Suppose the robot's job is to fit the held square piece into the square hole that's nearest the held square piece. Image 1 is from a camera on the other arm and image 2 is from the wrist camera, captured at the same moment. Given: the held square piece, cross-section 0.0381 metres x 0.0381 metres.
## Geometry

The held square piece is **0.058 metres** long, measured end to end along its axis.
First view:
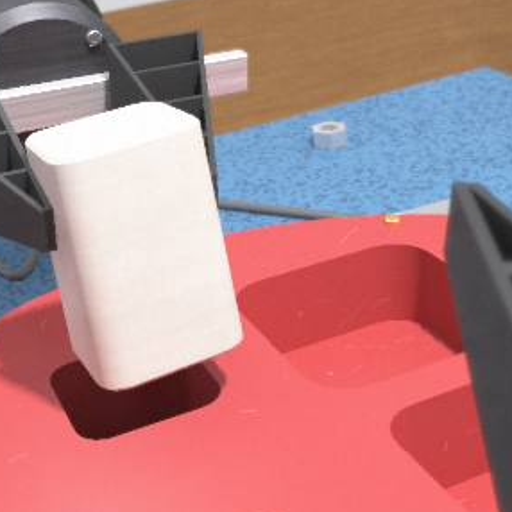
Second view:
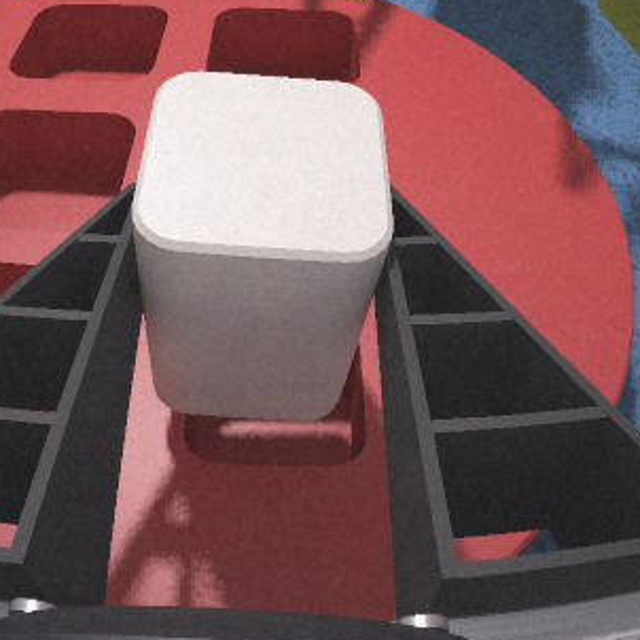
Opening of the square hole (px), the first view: (133, 383)
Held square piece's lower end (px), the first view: (156, 344)
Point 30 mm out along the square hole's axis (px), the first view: (119, 279)
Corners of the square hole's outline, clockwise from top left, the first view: (43, 370), (175, 330), (230, 398), (83, 447)
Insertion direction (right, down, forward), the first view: [0.10, 0.96, 0.25]
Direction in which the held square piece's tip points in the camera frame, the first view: [0.19, 0.97, 0.17]
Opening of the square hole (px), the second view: (275, 389)
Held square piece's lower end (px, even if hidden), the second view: (249, 338)
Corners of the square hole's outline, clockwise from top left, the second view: (196, 318), (358, 322), (368, 466), (180, 461)
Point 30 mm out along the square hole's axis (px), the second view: (278, 306)
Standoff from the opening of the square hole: 12.2 mm
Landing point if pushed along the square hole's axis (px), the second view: (249, 370)
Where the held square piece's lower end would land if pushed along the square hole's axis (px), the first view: (161, 386)

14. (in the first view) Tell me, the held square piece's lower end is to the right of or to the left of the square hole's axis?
Right

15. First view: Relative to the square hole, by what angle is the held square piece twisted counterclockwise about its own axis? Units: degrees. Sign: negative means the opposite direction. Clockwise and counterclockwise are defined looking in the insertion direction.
0.0

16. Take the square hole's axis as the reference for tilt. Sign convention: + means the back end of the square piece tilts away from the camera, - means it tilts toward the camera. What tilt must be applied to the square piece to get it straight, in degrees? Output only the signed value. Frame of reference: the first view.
-5.6

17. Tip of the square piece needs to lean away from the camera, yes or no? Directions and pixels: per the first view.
Yes

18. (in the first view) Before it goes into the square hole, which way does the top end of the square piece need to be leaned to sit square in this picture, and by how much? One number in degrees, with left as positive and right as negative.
-4.8°

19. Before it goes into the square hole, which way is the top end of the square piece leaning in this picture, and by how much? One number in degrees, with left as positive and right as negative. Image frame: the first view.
4.8°

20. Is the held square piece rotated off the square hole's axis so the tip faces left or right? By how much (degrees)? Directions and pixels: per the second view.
Left, 3.0°

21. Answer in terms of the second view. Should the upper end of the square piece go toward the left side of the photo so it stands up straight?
Yes
